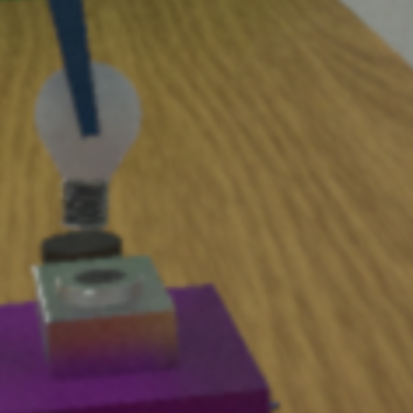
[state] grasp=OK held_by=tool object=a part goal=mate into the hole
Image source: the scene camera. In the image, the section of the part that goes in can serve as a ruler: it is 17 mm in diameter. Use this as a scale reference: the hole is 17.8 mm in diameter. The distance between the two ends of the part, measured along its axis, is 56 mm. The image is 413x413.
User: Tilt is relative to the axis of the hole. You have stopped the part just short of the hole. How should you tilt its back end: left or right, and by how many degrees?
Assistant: Left, 6°

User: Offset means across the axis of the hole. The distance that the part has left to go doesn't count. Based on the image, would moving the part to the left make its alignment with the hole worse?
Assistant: Yes
